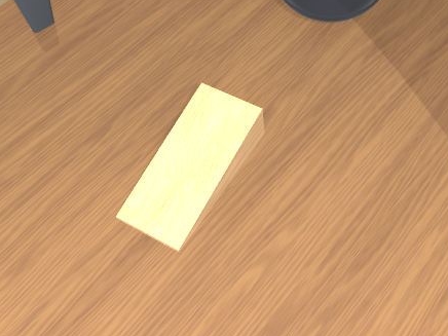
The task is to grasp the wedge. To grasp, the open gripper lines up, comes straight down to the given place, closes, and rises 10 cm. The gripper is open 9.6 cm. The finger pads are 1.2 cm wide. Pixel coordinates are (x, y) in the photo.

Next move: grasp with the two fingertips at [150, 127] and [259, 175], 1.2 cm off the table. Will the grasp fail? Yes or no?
No
